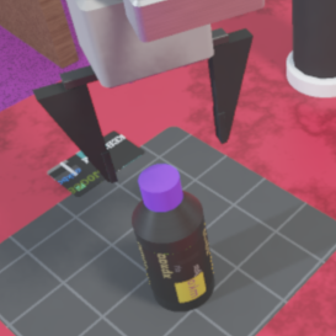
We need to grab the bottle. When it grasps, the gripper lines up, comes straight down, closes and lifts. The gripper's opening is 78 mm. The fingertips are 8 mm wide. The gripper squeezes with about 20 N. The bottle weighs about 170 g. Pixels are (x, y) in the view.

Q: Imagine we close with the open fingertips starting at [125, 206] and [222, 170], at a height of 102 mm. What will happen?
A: It slips out of the fingers as they lift.
